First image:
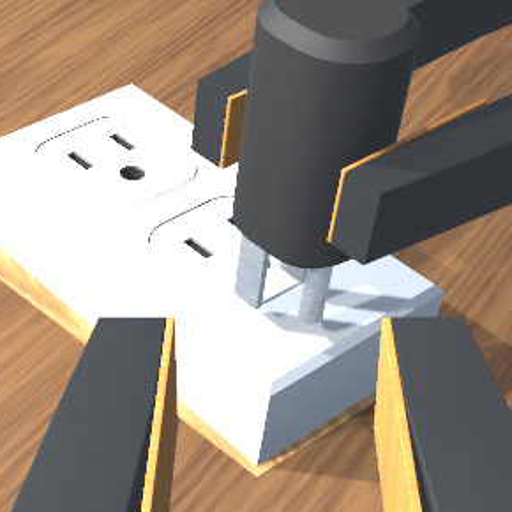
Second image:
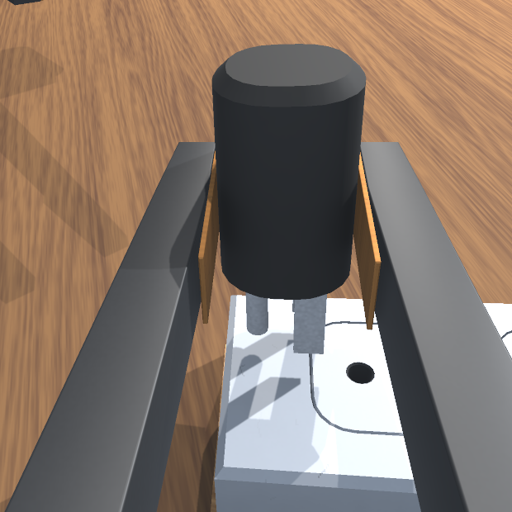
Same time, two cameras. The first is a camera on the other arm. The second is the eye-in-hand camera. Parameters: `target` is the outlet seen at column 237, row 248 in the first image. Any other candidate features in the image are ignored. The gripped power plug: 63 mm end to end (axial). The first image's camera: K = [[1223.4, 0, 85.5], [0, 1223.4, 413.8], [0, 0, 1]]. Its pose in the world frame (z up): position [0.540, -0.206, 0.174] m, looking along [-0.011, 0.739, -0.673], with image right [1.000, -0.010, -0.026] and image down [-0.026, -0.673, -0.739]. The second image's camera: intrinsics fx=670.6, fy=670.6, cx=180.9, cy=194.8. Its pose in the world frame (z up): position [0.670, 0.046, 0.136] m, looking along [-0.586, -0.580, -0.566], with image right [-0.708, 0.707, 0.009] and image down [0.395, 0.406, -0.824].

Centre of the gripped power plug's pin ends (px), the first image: (288, 301)
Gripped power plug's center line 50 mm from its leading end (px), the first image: (328, 78)
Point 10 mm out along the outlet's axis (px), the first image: (242, 210)
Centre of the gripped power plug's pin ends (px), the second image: (283, 330)
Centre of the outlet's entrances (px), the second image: (388, 374)
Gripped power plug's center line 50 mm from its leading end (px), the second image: (286, 131)
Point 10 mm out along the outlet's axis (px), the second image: (393, 340)
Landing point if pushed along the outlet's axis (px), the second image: (283, 343)
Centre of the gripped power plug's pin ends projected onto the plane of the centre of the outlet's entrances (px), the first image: (285, 317)

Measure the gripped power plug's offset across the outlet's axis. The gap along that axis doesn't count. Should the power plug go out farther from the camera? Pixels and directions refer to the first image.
Yes

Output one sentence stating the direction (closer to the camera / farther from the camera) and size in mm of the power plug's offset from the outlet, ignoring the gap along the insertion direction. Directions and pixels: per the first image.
The power plug is 20 mm closer to the camera.

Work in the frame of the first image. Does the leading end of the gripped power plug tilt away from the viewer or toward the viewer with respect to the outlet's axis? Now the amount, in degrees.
Away, 1 deg

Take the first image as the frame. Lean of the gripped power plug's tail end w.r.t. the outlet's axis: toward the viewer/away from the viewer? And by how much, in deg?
Toward, 1 deg
